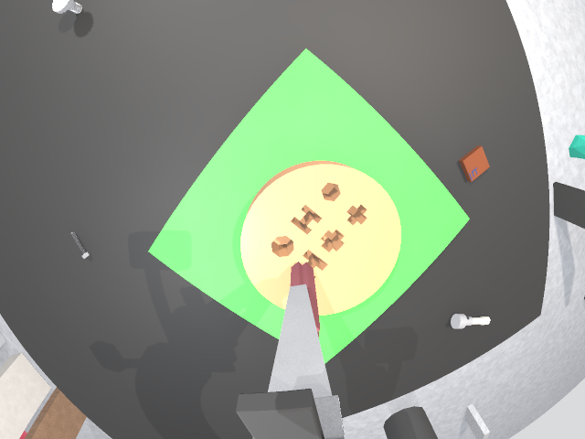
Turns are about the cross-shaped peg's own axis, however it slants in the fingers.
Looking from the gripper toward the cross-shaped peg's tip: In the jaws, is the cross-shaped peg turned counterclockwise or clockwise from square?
counterclockwise

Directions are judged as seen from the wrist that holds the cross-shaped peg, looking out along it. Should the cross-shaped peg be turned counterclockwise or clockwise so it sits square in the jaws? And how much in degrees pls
clockwise, 31.6°
